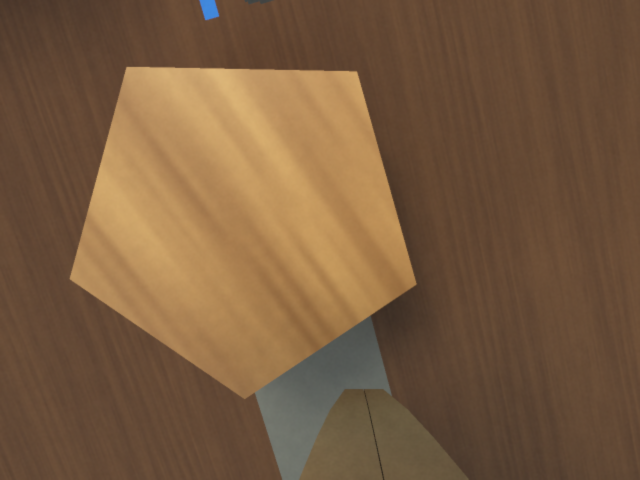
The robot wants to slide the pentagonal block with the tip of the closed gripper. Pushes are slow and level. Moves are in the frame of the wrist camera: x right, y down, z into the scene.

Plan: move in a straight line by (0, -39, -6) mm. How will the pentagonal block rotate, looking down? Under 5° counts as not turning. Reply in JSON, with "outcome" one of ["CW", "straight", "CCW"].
{"outcome": "CCW"}

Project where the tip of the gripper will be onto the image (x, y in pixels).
(365, 218)
